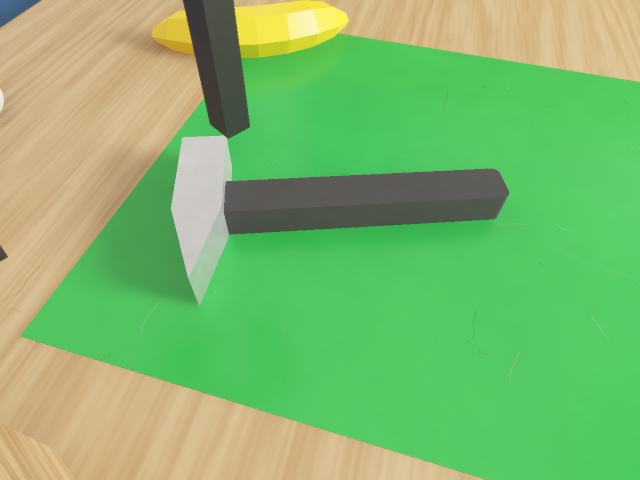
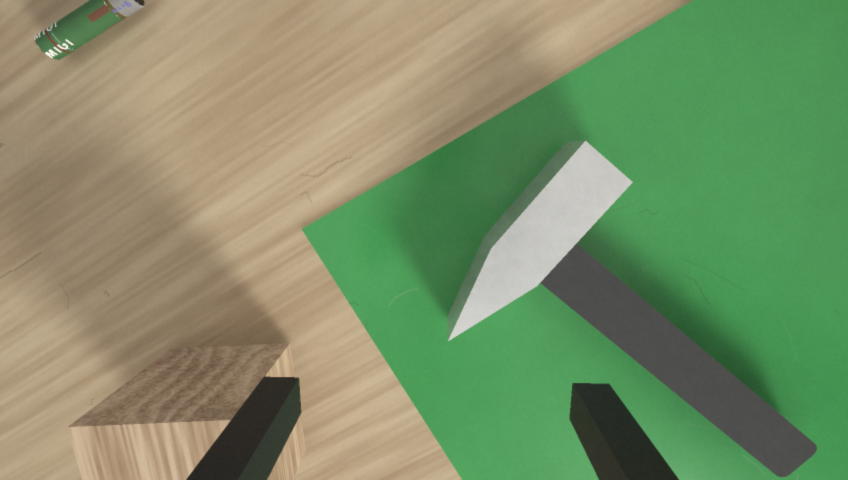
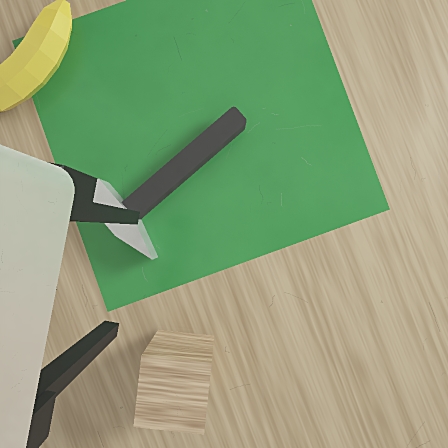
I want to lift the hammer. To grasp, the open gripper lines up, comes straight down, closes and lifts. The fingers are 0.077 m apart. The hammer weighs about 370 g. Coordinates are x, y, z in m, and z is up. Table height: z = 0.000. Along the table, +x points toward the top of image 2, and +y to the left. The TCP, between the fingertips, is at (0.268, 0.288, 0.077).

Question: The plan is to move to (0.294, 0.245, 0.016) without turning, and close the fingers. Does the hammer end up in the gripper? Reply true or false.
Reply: true

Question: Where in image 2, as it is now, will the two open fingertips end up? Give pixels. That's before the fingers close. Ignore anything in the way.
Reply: (447, 255) and (634, 257)
